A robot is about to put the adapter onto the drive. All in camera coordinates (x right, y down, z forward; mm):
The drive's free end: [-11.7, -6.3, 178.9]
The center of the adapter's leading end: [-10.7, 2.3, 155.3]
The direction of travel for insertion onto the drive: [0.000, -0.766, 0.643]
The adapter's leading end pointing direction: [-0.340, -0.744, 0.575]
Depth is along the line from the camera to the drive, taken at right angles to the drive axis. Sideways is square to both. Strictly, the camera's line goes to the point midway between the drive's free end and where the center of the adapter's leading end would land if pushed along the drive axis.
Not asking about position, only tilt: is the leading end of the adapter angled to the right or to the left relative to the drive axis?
Left

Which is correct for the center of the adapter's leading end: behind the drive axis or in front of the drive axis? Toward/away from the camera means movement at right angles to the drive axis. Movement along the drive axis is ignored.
In front

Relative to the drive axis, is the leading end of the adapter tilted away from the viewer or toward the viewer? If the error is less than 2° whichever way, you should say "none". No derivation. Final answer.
none
